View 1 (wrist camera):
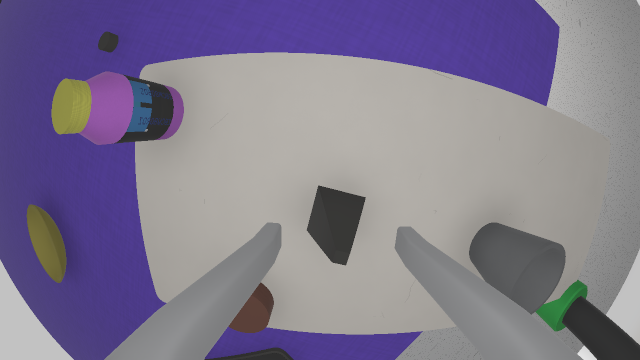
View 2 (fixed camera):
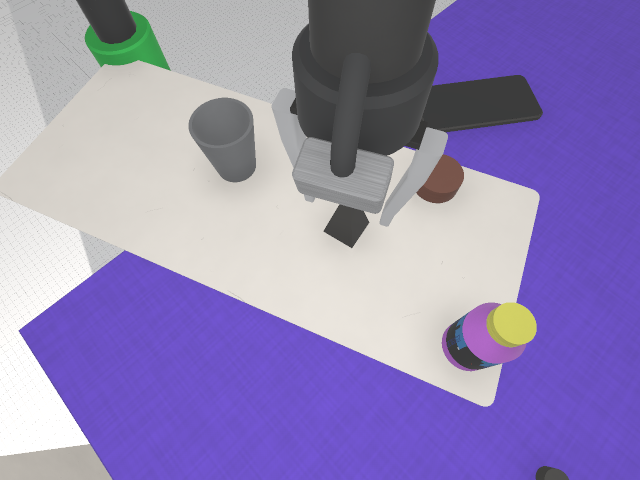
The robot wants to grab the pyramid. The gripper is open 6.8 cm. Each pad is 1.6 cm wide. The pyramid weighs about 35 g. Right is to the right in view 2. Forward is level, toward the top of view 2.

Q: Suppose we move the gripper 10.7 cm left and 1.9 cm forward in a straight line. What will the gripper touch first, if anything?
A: The pyramid
